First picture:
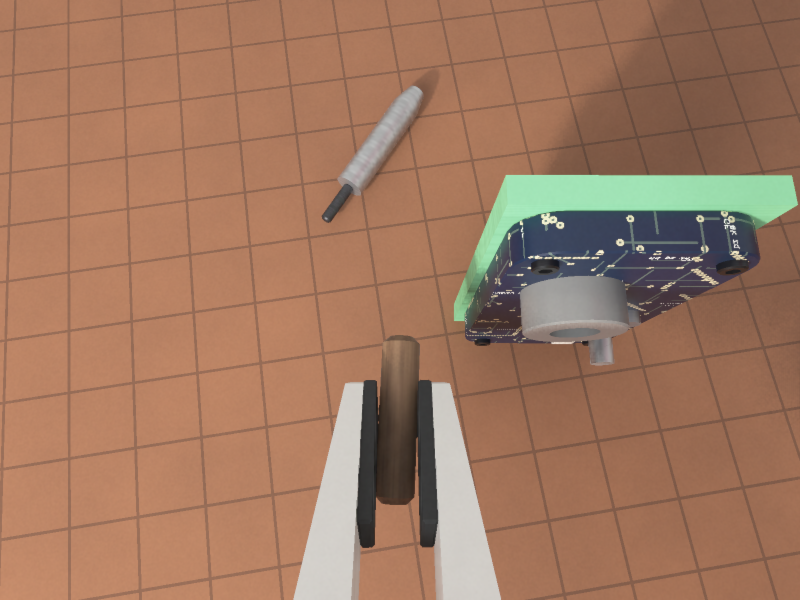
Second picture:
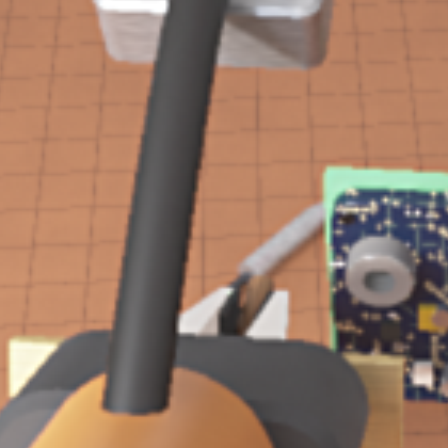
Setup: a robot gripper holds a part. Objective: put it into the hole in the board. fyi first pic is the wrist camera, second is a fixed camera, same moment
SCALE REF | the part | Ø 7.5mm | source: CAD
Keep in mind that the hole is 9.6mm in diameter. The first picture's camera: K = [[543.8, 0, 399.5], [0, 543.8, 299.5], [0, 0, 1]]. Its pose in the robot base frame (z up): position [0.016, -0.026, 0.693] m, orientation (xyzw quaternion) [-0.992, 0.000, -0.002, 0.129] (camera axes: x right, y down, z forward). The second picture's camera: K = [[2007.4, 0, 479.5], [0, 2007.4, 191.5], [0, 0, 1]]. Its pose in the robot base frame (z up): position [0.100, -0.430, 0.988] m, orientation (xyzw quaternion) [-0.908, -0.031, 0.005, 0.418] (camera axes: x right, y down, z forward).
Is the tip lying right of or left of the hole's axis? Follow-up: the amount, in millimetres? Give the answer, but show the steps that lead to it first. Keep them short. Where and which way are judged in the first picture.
Tip at (401, 337), hole at (574, 333)
Gap along the axis ≈ 0.5 mm
Pushed straight in, it lands at (401, 334)
Its miss has a component of 173.0 px left
Scale that way ≈ 5.11 px/mm
Offset = 173.0 / 5.11 = 33.9 mm
So: left, 33.9 mm

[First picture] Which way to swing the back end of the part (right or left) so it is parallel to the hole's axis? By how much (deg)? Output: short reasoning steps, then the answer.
Tip at (401, 337)
30 mm back along its center line: (394, 496)
If it were straight, that would be at (401, 496)
The difference has a component of 7.1 px left
At about 5.32 px/mm, that's 7.1 / 5.32 = 1.3 mm
Its back end leans asin(1.3 / 30) = 2° that way, so its tip points right
So: right, 2°

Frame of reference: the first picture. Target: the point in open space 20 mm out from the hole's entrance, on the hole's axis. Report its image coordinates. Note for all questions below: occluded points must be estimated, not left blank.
(583, 438)

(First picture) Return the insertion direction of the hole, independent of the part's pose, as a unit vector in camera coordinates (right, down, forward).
[0.00, -0.97, 0.26]

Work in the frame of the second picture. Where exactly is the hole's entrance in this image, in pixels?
(379, 281)

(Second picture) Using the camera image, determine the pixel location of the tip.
(263, 281)

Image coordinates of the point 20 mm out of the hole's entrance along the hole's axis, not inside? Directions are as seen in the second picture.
(372, 329)

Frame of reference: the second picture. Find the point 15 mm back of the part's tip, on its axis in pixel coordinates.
(253, 317)

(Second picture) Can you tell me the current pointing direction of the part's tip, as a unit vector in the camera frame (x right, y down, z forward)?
[0.11, -0.65, 0.76]

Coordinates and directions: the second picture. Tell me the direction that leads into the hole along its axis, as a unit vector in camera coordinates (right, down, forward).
[0.06, -0.65, 0.76]

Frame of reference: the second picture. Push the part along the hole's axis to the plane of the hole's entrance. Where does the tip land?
(263, 280)

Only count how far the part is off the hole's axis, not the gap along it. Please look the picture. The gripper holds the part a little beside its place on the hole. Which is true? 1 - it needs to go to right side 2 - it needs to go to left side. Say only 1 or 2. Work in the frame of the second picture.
1
